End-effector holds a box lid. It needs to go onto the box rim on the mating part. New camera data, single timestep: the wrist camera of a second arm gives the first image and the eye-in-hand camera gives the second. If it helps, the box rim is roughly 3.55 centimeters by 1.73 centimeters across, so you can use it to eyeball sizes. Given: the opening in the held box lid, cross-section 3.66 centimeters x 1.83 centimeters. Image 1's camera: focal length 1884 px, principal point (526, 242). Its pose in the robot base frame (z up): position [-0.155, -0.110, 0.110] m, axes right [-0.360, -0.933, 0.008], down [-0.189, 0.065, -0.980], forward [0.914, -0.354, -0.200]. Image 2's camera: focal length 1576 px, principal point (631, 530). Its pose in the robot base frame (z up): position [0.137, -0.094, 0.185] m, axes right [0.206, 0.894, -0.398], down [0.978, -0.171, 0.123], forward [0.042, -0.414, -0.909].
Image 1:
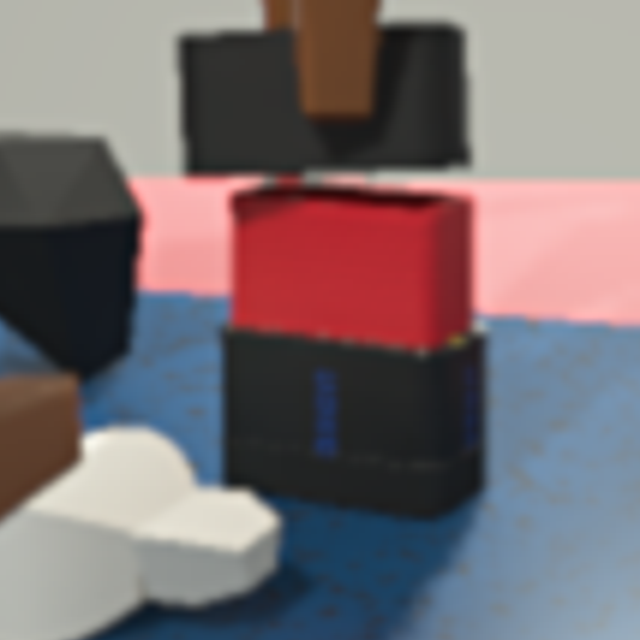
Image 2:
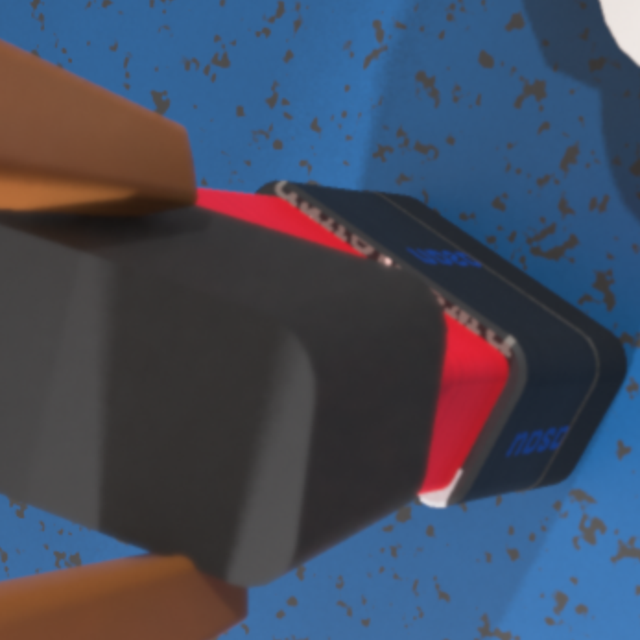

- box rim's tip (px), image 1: (352, 194)
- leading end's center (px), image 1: (329, 174)
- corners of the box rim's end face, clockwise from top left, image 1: (221, 194), (280, 177), (482, 194), (431, 212)
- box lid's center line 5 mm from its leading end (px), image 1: (328, 141)
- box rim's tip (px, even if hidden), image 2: (235, 345)
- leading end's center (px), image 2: (244, 344)
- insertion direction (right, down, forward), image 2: [0.40, -0.12, 0.91]
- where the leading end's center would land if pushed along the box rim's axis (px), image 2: (264, 343)
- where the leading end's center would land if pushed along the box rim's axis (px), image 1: (330, 194)

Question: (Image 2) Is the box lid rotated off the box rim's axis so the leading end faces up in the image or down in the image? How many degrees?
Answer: 10.1° up

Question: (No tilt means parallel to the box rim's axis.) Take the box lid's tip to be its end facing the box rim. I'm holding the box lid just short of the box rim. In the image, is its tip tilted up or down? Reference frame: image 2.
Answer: Up

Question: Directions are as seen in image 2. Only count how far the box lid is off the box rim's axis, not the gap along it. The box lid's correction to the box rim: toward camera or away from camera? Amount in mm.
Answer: Away from camera, 3.4 mm.

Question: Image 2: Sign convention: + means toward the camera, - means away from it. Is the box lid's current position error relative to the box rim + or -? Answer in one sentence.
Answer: The error is +.

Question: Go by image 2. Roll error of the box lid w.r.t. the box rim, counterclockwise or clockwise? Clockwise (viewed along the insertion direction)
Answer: counterclockwise

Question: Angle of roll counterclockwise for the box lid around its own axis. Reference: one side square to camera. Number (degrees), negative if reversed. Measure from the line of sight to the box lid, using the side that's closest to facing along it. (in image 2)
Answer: -31.5

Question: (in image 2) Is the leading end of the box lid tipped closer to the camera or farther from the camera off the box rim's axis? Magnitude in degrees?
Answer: 1.1° farther

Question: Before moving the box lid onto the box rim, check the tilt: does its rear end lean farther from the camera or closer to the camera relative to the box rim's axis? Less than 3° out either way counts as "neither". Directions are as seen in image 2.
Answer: neither

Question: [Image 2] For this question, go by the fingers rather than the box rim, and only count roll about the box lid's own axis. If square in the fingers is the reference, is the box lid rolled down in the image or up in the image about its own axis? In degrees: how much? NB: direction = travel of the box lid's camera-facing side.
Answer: 23.1° down

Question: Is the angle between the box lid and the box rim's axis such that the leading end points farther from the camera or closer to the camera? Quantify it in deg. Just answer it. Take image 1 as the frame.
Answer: 10.1° closer

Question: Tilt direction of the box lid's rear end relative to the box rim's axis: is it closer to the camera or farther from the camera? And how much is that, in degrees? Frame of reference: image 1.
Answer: 10.1° farther
